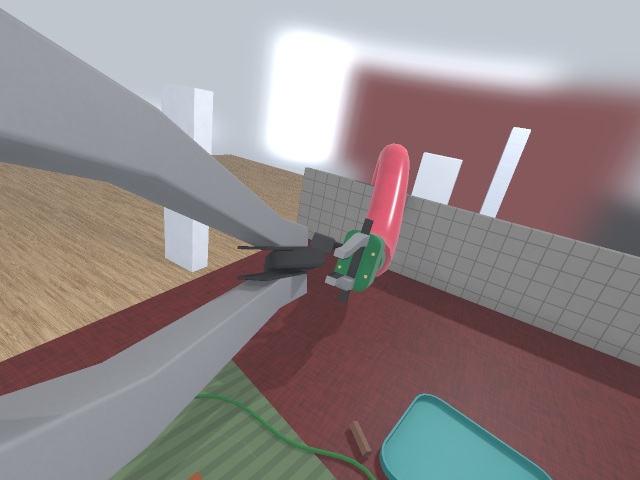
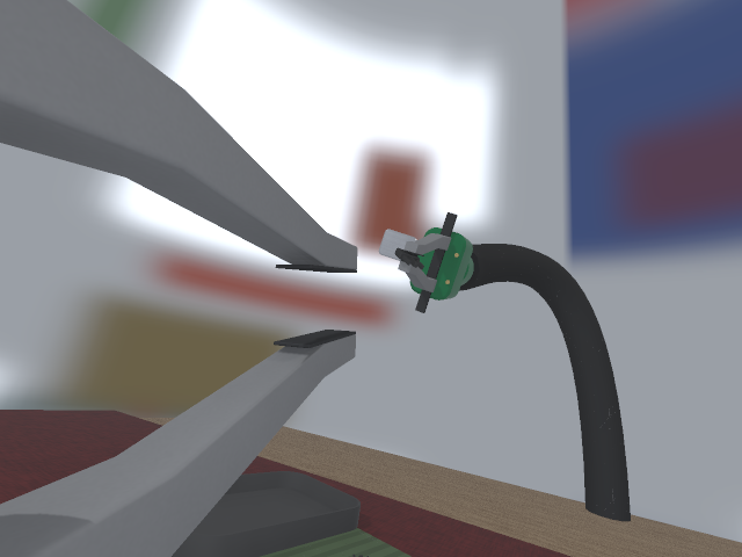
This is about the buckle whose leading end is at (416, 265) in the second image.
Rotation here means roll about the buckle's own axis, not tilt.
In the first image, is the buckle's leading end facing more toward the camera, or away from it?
away
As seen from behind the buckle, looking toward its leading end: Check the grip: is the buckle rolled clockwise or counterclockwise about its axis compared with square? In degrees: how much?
counterclockwise, 2°
